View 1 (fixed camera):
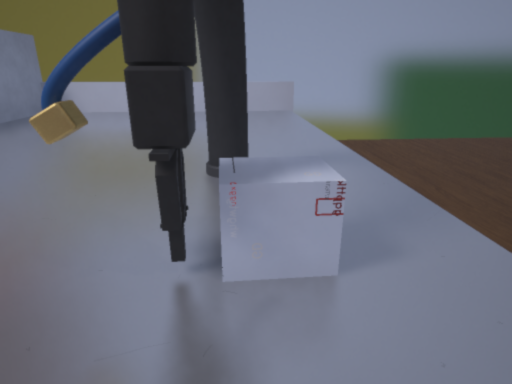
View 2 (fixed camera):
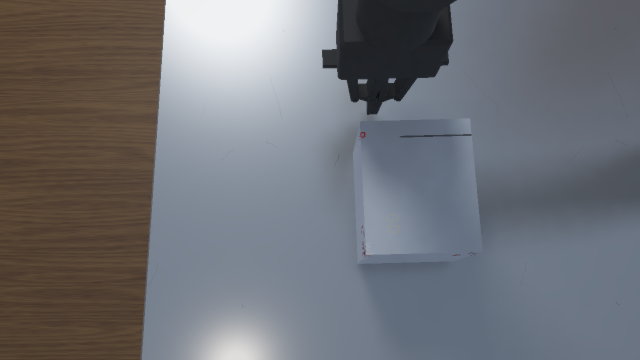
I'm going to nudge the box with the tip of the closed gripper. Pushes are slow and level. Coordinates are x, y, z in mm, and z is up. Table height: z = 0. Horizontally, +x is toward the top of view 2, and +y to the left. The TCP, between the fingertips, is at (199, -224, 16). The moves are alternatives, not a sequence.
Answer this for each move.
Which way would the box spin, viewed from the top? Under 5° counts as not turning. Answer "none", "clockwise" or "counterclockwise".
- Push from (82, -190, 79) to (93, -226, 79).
none
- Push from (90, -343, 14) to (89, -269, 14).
clockwise
